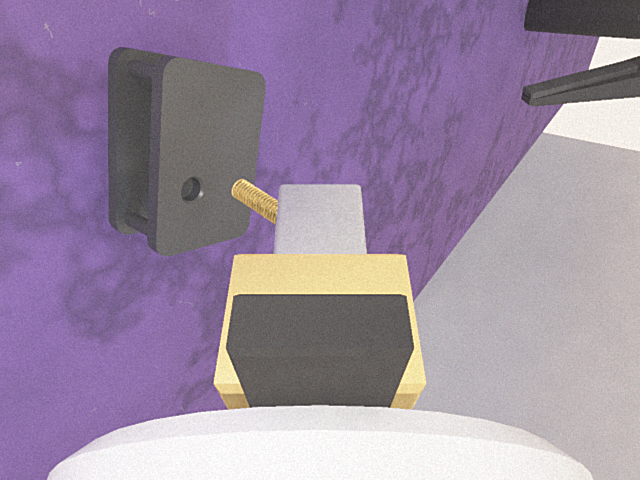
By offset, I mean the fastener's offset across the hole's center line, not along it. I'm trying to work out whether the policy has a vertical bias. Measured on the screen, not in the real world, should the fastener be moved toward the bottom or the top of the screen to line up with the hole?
Bottom

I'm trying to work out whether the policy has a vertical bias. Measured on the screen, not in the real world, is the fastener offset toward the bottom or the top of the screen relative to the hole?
Top

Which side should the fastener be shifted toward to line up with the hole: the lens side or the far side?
the far side

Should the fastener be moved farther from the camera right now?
Yes

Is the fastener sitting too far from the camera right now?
No

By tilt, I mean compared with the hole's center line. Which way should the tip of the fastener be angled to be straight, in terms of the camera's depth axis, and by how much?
Away from the camera, 4°

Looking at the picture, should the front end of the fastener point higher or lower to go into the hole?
lower
